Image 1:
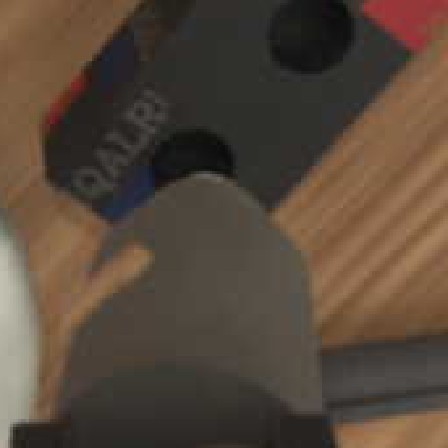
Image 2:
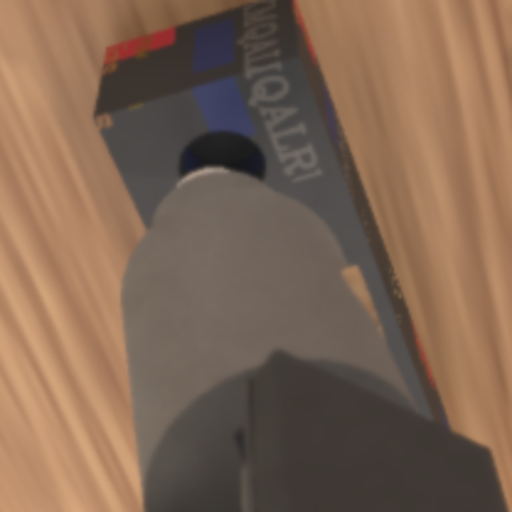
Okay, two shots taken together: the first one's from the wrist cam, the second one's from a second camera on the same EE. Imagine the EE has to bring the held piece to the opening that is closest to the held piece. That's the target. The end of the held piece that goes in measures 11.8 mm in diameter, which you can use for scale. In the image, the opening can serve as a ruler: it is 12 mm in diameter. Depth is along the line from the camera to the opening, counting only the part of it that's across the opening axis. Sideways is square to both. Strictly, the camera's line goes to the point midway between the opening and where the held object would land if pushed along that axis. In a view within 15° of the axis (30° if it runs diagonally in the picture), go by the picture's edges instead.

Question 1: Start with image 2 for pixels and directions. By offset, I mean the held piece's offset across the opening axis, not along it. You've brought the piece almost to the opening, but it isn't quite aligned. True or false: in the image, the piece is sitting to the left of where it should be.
True
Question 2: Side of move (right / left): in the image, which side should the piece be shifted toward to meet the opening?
Right
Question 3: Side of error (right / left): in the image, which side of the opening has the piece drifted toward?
Left
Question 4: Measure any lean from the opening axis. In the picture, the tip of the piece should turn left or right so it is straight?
right
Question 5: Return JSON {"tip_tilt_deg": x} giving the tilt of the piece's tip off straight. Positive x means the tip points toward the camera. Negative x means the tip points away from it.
{"tip_tilt_deg": -10.1}
